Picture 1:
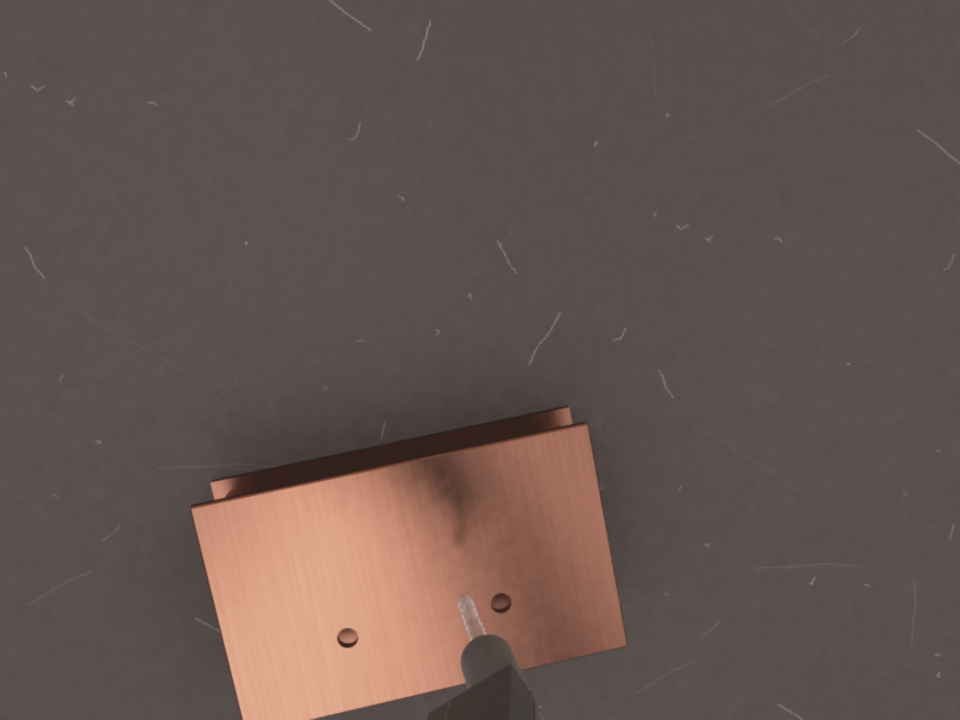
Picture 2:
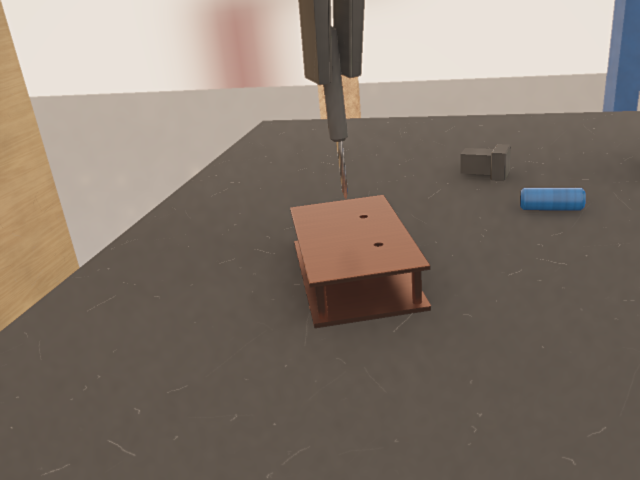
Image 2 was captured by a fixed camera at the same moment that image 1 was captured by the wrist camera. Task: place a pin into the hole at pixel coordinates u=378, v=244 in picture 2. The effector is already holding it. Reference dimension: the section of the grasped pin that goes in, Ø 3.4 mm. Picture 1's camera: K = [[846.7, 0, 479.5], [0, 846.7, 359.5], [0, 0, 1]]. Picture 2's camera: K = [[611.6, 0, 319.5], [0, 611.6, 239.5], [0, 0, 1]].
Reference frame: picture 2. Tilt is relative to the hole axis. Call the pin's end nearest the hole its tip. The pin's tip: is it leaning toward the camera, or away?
toward
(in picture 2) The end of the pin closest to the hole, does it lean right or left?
It leans right.
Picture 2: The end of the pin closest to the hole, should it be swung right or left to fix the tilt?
It should be swung left.
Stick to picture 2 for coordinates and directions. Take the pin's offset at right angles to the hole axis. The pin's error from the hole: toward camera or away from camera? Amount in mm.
Away from camera, 27.5 mm.
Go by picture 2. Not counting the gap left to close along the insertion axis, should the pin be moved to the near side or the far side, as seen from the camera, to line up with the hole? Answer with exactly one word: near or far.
near
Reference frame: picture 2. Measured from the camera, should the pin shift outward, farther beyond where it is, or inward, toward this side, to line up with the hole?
Inward
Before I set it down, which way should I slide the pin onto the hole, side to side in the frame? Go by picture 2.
Right
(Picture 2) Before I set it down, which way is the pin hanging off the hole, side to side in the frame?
Left
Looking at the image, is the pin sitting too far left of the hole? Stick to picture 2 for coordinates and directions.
Yes
